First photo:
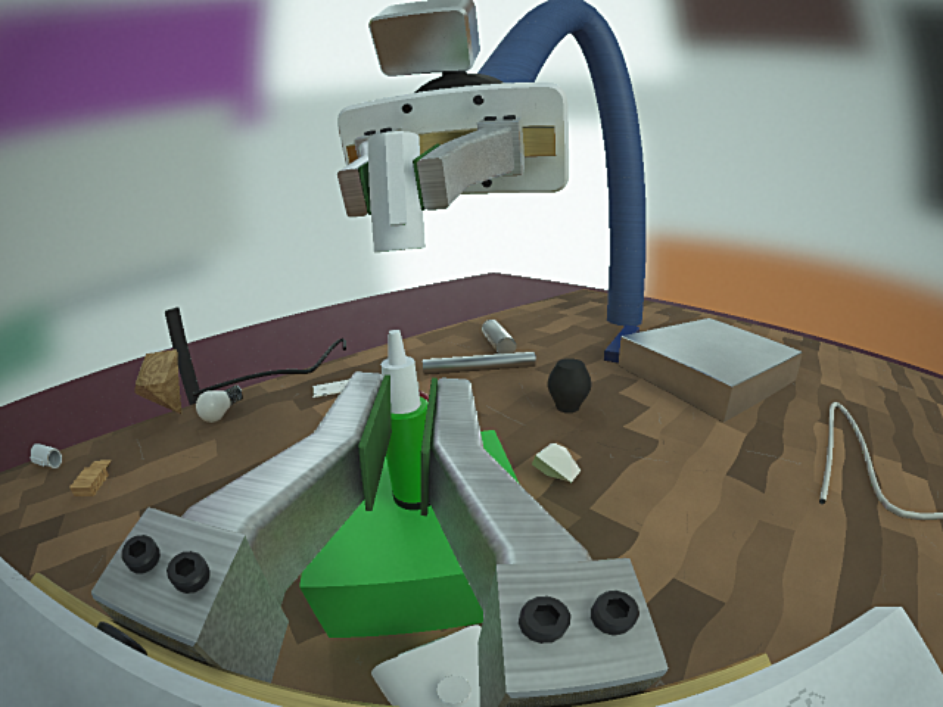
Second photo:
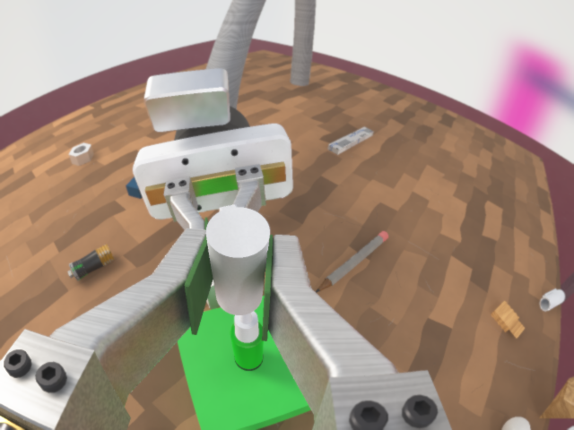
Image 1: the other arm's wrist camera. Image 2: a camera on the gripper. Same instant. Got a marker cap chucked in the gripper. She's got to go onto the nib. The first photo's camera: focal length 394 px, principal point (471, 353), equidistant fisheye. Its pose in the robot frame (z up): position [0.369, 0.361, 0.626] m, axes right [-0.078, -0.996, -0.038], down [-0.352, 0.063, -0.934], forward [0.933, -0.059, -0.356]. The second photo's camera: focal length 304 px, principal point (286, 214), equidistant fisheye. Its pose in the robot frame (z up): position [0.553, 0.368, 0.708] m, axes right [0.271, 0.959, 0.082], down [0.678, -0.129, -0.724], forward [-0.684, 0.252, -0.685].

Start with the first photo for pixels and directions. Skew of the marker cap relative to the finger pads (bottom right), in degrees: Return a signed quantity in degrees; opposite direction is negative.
2.2
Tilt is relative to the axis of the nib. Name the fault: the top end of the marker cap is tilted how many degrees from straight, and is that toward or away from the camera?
5.4 degrees away from the camera
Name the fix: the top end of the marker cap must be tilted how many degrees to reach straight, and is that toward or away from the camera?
5.4 degrees toward the camera
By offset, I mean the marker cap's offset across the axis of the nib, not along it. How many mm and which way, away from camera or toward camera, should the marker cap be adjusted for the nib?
7.2 mm toward the camera.
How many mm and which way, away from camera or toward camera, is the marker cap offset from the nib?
7.2 mm away from the camera.
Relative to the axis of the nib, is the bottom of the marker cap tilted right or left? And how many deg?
right, 0.1 degrees
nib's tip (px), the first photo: (394, 331)
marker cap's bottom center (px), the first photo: (399, 250)
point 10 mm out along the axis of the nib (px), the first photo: (391, 300)
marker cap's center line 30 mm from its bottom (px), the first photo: (394, 159)
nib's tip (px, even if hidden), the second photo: (245, 307)
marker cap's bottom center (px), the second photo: (239, 294)
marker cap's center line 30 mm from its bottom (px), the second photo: (238, 246)
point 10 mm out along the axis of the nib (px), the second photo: (244, 296)
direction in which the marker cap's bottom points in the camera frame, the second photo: [-0.12, 0.66, 0.74]
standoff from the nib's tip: 24.6 mm
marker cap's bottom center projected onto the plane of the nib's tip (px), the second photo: (241, 324)
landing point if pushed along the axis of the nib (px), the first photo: (405, 324)
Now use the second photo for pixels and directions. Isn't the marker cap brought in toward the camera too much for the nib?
Yes
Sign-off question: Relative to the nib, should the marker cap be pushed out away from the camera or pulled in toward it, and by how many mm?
Out away from the camera, 8.0 mm
